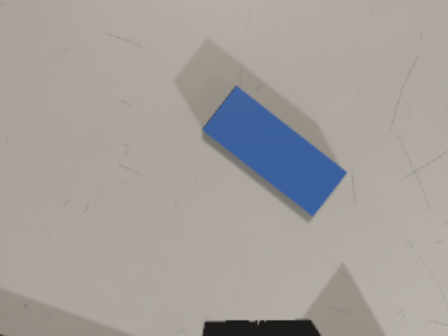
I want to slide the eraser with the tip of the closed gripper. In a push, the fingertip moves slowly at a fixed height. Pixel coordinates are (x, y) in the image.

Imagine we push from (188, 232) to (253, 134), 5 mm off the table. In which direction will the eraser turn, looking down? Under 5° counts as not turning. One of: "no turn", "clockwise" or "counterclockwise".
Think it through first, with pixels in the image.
In the image, it goes mostly up.
The center of mass is at (273, 149).
The push's line passes left of the center of mass.
Pushing up, left of the center of mass, turns it clockwise.
Answer: clockwise
